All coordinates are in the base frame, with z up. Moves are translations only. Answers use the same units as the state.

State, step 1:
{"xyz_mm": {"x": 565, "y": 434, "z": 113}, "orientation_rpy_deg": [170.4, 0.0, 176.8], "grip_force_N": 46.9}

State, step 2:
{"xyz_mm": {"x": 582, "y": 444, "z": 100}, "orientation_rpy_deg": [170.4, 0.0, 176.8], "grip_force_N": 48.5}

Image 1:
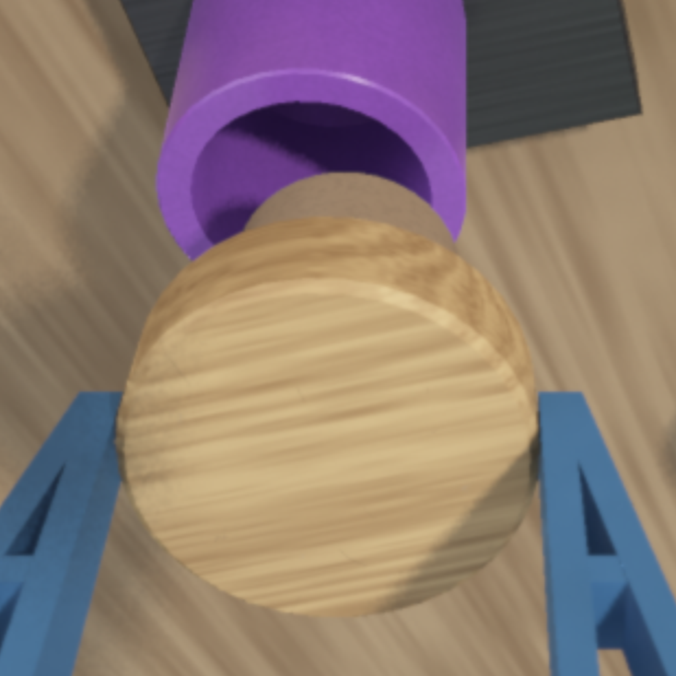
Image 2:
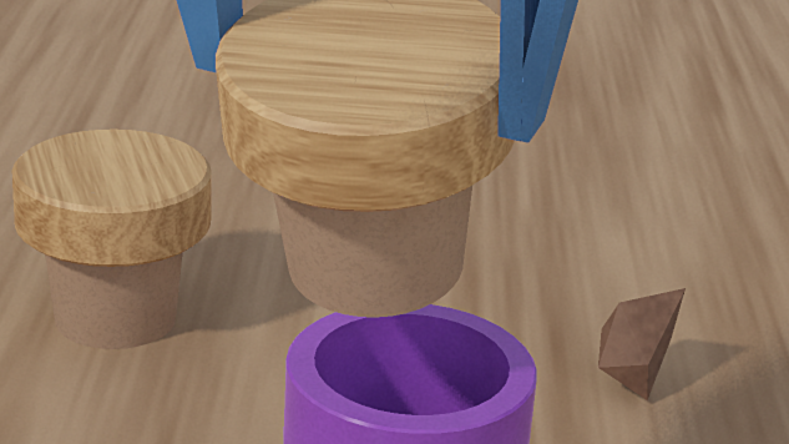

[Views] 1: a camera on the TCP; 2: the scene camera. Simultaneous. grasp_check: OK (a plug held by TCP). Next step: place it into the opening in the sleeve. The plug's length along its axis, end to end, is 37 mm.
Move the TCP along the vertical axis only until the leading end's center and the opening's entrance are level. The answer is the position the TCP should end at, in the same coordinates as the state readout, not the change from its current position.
{"x": 582, "y": 444, "z": 82}
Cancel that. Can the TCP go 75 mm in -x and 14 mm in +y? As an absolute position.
{"x": 507, "y": 458, "z": 100}
